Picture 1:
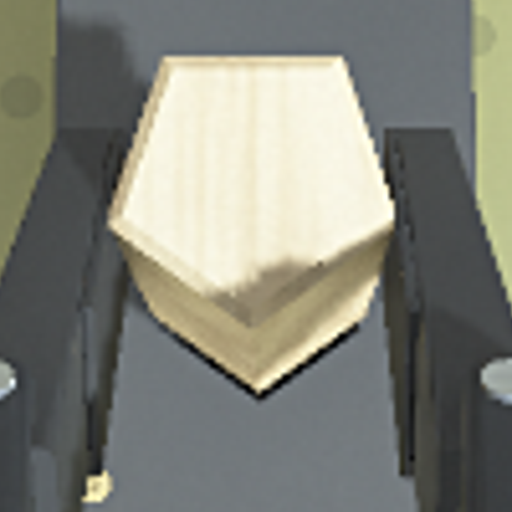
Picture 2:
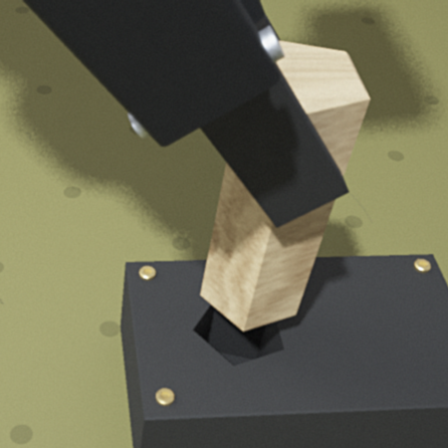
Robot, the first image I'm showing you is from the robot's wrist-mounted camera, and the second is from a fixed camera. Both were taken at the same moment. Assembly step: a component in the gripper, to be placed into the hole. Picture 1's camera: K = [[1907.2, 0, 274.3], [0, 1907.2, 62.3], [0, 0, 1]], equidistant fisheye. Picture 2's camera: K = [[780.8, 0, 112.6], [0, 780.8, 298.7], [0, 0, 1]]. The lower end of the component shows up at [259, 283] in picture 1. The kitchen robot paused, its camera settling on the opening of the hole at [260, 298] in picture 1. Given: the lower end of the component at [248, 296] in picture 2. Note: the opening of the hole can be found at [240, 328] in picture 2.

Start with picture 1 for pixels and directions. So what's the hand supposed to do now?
It's lined up and straight, so guide it straight in.
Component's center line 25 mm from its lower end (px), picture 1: [256, 249]
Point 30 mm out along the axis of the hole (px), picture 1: [257, 260]
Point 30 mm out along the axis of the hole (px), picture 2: [262, 246]
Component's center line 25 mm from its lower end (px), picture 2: [268, 222]
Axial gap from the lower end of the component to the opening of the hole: 1.3 cm
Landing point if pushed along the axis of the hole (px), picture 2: [240, 328]
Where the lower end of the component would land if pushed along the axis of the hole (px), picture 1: [260, 297]
